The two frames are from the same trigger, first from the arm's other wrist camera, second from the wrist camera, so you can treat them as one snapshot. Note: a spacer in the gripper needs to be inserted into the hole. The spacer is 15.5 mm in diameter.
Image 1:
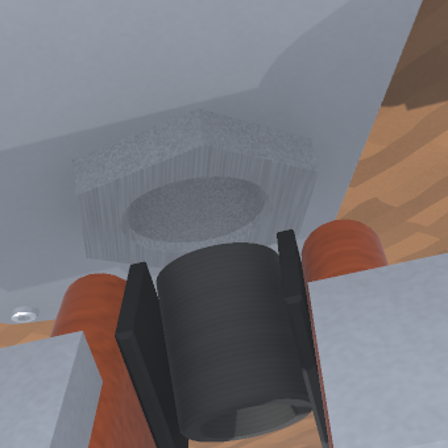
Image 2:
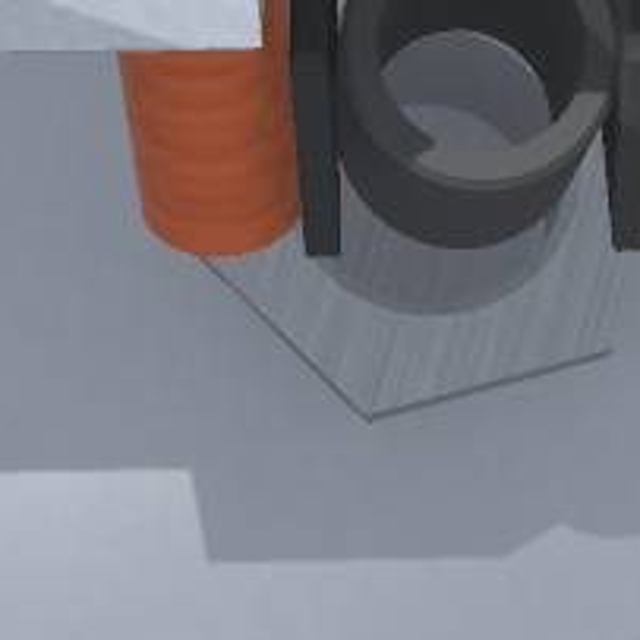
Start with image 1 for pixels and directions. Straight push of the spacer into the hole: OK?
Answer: No. Tilt the spacer's back end 2 degrees left, pivoting on its leading end. Move the spacer 2 mm left and 1 mm farther from the camera. Then guide it straight in.
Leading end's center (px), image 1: [218, 273]
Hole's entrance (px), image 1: [197, 217]
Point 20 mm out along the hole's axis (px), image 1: [220, 367]
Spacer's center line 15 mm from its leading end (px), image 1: [242, 391]
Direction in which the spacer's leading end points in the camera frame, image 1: [-0.20, -0.84, 0.51]
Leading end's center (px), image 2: [459, 123]
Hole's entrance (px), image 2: [430, 162]
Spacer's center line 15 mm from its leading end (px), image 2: [477, 61]
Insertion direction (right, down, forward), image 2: [-0.06, -0.04, 1.00]
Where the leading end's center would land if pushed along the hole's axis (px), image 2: [455, 151]
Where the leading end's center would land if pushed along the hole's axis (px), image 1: [208, 212]
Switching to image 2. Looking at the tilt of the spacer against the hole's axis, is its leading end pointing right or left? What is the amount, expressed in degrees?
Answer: Left, 2 degrees
